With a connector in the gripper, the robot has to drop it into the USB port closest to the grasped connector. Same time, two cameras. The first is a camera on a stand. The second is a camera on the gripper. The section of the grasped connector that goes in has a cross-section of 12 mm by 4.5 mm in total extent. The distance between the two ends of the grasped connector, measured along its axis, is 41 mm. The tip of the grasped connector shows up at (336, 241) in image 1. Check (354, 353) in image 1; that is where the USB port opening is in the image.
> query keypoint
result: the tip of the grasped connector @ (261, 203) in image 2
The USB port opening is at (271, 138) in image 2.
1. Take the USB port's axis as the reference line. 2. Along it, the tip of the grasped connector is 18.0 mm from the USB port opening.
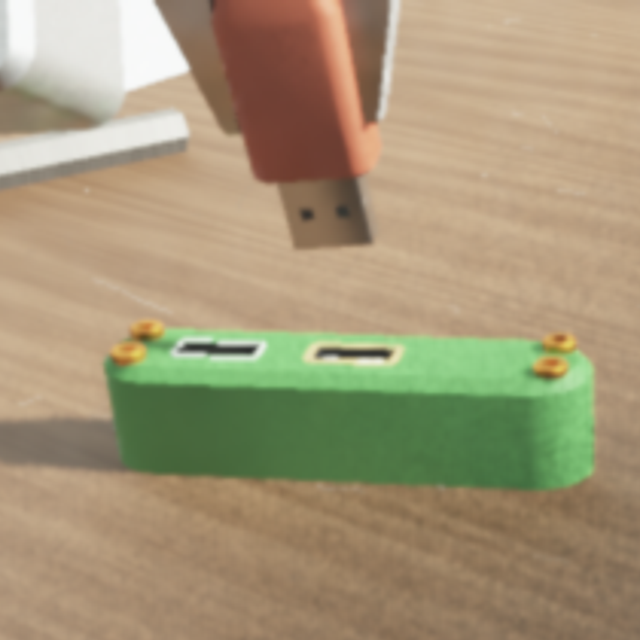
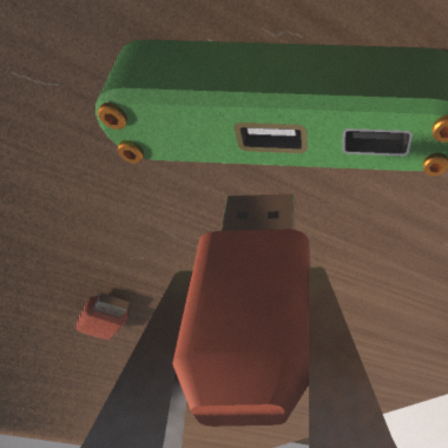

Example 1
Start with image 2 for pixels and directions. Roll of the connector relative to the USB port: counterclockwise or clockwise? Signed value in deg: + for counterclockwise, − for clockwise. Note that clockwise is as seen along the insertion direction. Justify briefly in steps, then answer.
Across its leading end, its midline runs from (229, 204) to (294, 202)
Matched to the USB port, that would run from (229, 204) to (294, 203)
So it's rolled about 1° counterclockwise
Answer: 1
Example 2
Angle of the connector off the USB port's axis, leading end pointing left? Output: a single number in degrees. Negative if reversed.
3
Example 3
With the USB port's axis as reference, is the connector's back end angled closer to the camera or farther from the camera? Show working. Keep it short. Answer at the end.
Leading end at (261, 203)
30 mm back along its center line: (247, 343)
If it were straight, that would be at (235, 356)
The difference has a component of 12.2 px closer to the camera
At about 2.49 px/mm, that's 12.2 / 2.49 = 4.9 mm
Its back end leans asin(4.9 / 30) = 9° that way, so its leading end points farther from the camera
Answer: Closer
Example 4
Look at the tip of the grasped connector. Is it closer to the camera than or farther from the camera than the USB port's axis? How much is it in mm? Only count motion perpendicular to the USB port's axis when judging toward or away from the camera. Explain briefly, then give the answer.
Image 2: leading end at (261, 203), USB port at (271, 138)
Image 1: leading end at (336, 241), USB port at (354, 353)
Let g be the gap along the axis, d the offset away from image 2's camera, and s the offset to the right in image 2
s ≈ 0.4 mm
In image 2 it looks 11.3 mm out along the axis: 0.66 g + 0.75 d = 11.3
In image 1 it looks 16.3 mm out along the axis: 0.92 g + 0.34 d + 0.2 s = 16.3
Solving: g = 17.9 mm, d = -0.7 mm
Answer: 0.7 mm closer
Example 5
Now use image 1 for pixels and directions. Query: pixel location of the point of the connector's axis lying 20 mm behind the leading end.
(304, 111)
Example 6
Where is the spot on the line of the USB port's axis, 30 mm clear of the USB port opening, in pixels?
(333, 158)
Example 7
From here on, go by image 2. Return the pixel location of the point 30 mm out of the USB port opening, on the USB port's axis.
(249, 260)
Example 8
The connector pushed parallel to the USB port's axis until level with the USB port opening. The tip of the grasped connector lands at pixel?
(274, 135)
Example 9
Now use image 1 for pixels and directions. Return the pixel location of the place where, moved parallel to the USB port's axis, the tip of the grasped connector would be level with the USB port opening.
(349, 355)
